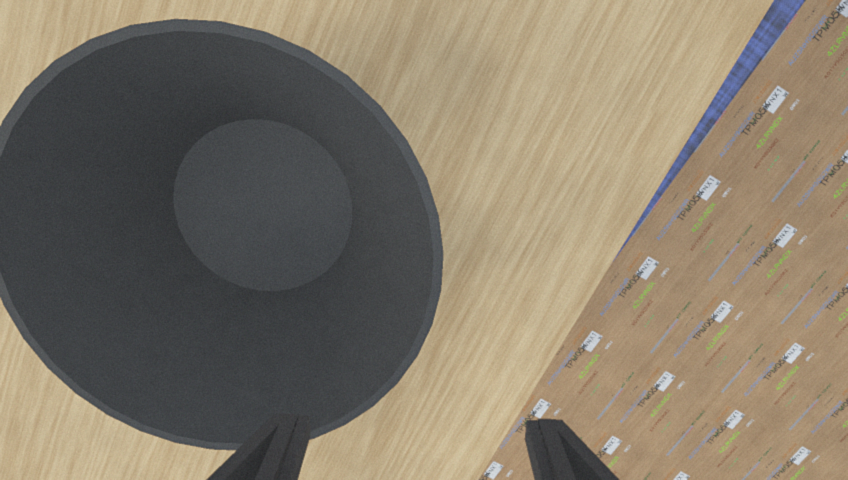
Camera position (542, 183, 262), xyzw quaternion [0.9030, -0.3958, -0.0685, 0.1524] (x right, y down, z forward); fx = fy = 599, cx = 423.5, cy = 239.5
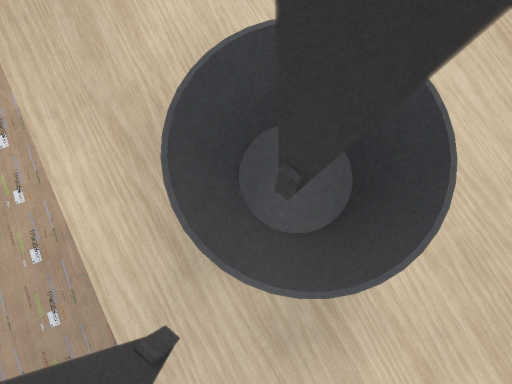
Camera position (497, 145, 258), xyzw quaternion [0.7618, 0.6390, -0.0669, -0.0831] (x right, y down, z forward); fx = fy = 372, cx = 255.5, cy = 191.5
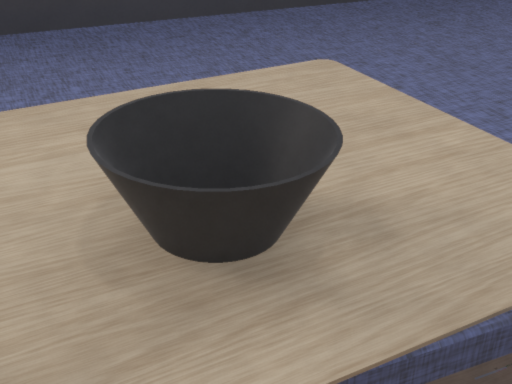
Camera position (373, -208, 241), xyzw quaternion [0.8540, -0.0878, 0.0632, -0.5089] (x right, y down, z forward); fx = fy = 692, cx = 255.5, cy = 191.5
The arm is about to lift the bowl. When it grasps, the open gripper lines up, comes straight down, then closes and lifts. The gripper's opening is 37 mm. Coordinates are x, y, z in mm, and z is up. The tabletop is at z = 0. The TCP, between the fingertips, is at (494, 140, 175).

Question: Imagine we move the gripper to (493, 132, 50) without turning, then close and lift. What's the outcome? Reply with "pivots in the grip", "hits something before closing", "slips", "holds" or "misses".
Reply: pivots in the grip

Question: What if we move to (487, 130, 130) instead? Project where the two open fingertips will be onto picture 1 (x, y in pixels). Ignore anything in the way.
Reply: (357, 350) and (505, 353)
